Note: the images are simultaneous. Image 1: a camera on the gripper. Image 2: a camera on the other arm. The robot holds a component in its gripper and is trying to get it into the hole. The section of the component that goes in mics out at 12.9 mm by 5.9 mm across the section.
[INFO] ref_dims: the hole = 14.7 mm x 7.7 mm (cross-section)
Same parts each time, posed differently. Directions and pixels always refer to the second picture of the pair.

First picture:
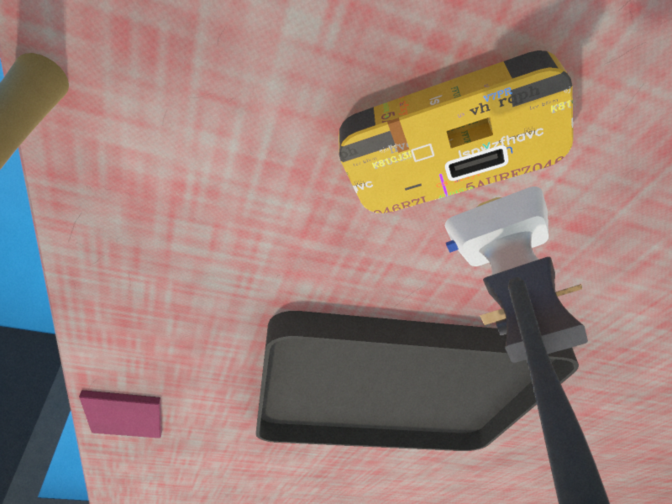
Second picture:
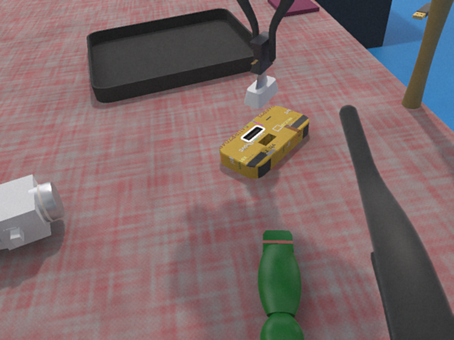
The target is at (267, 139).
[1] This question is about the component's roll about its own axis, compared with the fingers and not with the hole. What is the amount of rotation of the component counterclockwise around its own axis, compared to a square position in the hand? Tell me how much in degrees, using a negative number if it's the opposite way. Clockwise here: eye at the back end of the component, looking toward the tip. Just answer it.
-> 4.7

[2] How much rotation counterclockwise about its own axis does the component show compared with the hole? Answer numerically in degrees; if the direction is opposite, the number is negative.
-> 5.6

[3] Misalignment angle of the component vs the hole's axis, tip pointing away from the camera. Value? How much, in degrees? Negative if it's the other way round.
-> 3.8
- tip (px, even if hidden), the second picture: (261, 105)
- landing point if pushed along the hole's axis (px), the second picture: (261, 136)

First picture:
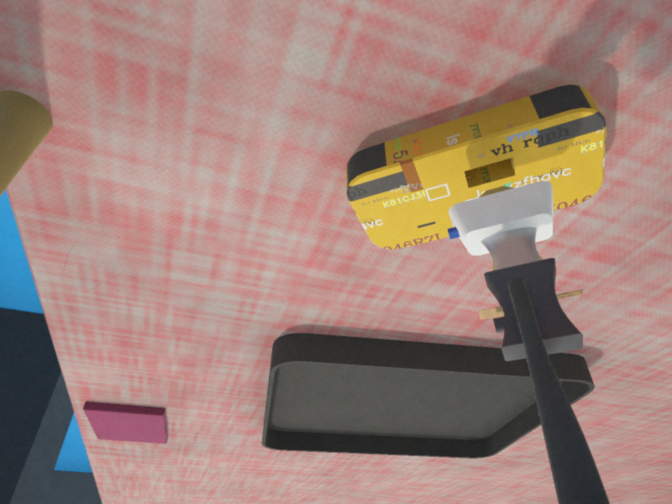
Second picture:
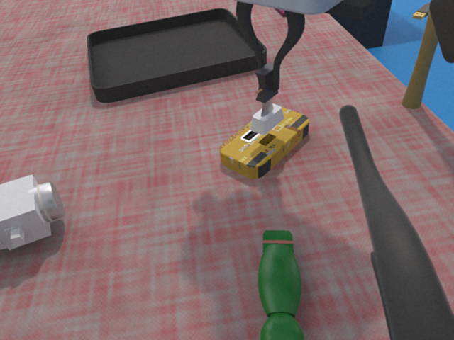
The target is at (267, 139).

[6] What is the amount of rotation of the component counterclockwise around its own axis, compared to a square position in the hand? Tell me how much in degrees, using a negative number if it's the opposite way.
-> 0.0

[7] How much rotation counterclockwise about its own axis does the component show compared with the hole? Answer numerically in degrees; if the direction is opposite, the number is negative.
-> 0.0

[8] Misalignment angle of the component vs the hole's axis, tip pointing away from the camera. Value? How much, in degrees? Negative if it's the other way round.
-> 0.0
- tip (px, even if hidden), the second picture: (267, 131)
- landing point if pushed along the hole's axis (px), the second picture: (267, 139)

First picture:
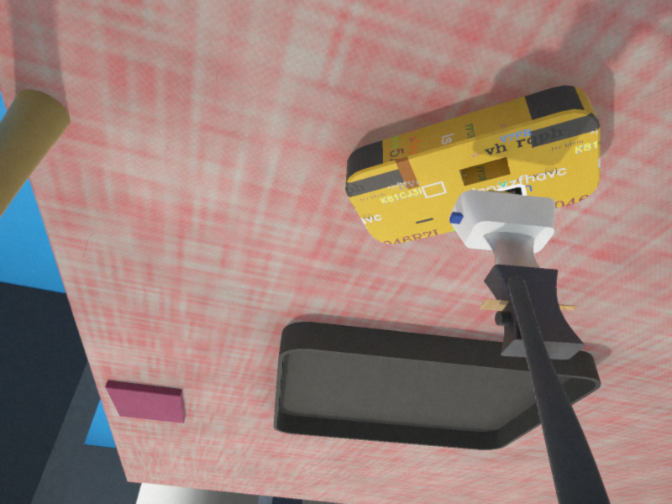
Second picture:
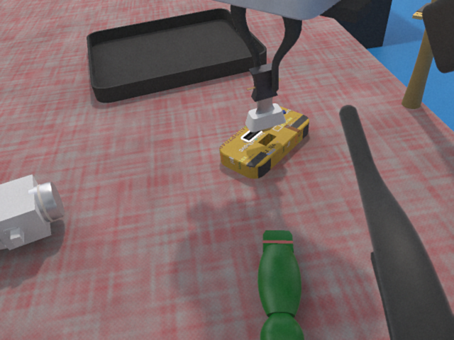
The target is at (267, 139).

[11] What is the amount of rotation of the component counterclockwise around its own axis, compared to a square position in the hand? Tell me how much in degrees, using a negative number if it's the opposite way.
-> -30.2

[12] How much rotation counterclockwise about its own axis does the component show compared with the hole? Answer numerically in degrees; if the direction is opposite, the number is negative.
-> -31.8

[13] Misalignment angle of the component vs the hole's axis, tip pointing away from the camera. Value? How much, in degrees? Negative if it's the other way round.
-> 2.7
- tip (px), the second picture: (265, 130)
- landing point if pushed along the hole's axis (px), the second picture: (266, 140)

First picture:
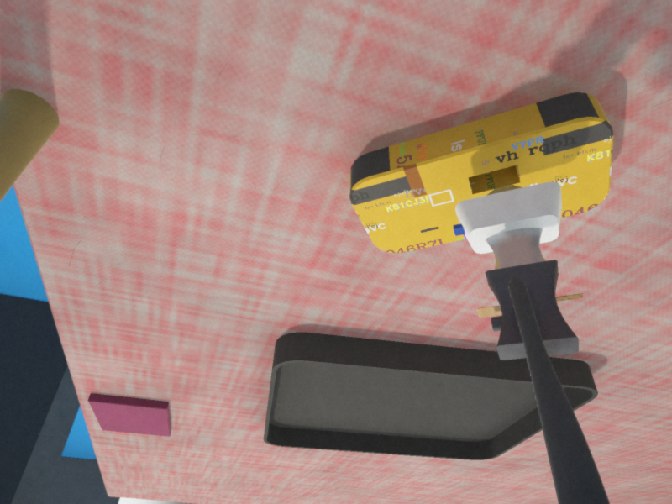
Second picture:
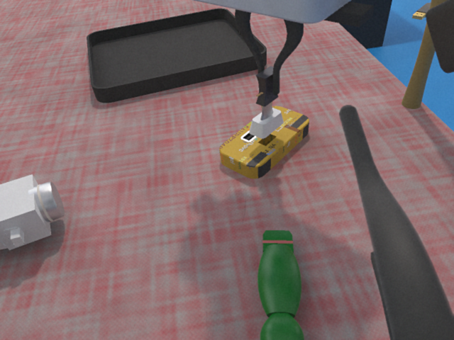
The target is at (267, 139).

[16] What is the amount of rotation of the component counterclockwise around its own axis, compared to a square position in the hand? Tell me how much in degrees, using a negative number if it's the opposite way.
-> 0.0

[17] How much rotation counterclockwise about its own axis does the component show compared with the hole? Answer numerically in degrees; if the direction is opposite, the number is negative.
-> 0.0

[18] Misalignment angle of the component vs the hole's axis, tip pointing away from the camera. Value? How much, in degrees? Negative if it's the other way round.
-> -1.7
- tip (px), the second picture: (266, 135)
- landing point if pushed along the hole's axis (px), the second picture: (266, 141)

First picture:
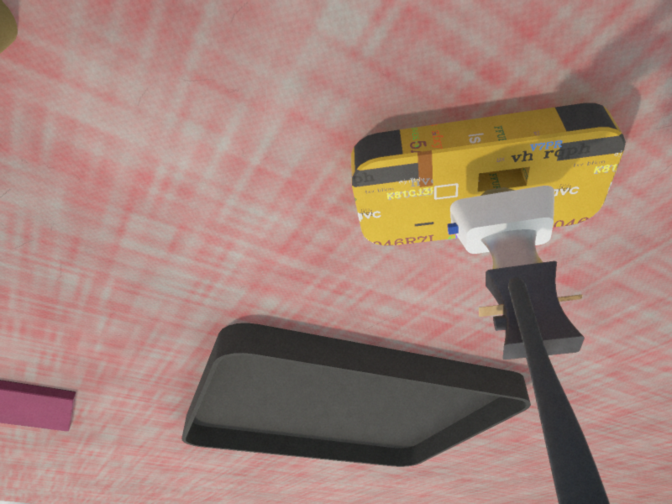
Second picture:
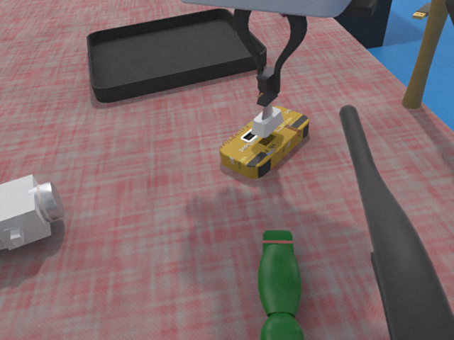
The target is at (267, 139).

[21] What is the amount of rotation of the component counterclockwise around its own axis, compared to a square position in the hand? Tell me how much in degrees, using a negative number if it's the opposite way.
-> -9.1

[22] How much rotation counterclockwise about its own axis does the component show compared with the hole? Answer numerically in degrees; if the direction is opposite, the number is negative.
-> 3.1

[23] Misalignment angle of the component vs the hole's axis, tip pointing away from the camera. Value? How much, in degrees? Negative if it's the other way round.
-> 0.0
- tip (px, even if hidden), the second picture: (267, 134)
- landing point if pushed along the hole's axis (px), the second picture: (267, 137)
